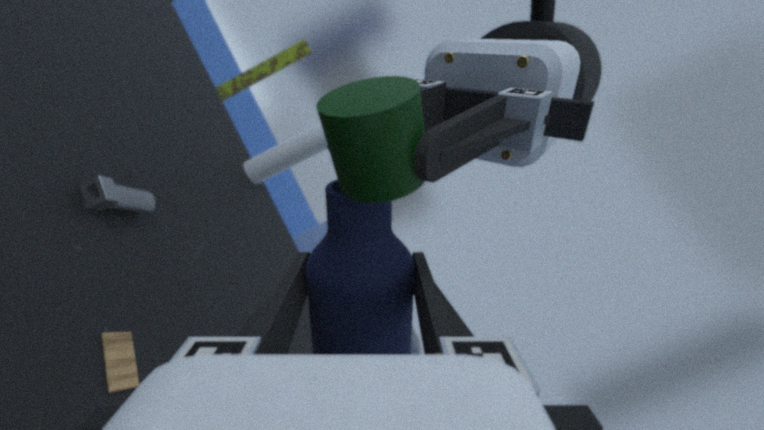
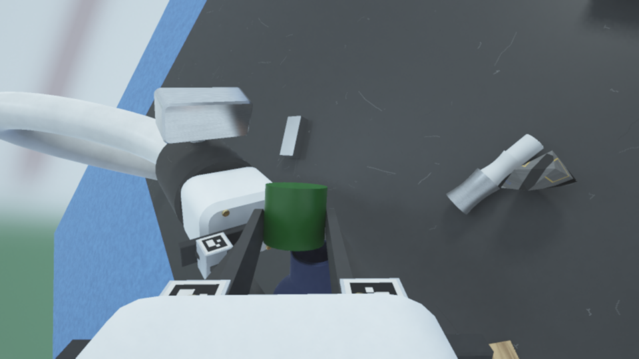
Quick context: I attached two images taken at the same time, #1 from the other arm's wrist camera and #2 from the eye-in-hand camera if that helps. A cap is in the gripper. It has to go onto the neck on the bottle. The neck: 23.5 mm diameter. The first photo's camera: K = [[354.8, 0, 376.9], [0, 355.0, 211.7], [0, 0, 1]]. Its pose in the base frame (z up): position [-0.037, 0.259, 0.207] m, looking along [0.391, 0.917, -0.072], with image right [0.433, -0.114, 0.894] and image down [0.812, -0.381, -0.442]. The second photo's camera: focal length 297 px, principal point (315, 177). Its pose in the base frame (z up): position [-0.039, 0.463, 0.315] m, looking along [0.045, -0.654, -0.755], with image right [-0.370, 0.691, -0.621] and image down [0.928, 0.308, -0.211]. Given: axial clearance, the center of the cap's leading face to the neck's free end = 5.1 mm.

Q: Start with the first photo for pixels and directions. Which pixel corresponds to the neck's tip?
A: (358, 185)

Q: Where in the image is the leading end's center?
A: (383, 176)

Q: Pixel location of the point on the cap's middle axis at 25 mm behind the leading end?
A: (369, 103)

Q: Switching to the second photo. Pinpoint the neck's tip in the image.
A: (314, 250)

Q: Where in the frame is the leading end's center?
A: (293, 241)

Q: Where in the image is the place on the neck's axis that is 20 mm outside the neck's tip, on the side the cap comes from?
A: (316, 215)

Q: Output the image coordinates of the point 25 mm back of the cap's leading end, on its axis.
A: (296, 190)

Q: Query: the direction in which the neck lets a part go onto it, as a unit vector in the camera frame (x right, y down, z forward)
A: [-0.06, 0.93, 0.37]

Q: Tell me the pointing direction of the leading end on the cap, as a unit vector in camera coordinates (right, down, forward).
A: [-0.05, 1.00, 0.07]

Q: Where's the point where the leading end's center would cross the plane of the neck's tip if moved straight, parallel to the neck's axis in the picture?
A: (293, 250)

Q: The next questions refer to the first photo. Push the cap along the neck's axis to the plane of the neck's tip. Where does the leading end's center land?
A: (383, 191)

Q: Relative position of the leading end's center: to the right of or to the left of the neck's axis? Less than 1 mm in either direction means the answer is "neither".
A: right

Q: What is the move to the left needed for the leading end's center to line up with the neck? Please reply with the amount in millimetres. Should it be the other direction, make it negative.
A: 9

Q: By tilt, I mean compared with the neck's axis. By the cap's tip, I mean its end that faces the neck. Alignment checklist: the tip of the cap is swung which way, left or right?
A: right

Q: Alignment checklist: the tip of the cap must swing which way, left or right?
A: left

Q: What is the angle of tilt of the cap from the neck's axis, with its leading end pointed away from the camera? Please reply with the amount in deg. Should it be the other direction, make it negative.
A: 15

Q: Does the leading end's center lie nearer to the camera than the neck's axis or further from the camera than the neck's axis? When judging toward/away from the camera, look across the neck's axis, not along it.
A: nearer

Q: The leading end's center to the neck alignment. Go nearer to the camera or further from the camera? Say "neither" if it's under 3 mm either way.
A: further
